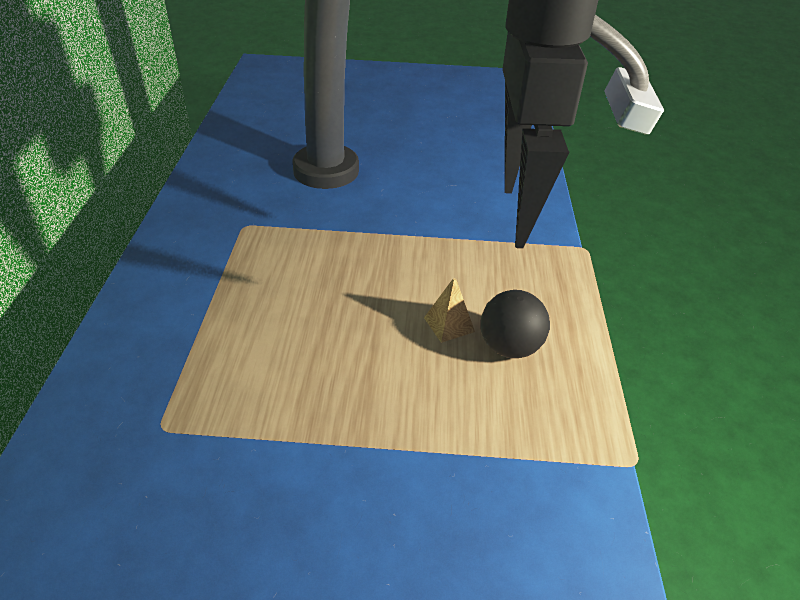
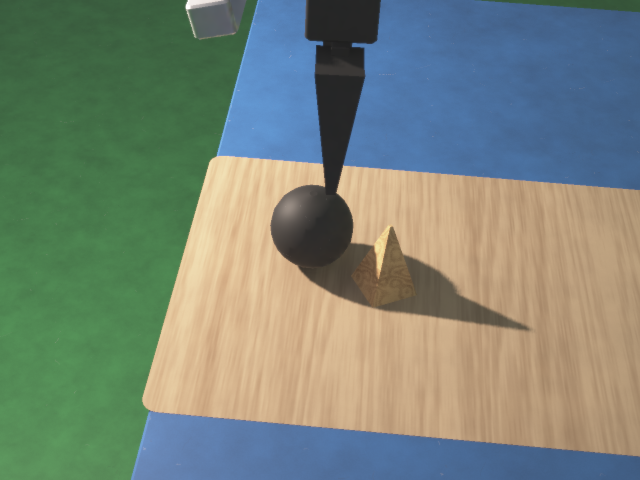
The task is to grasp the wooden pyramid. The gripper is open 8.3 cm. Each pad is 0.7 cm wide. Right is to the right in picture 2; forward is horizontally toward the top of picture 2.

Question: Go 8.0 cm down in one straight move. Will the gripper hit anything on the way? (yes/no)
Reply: yes
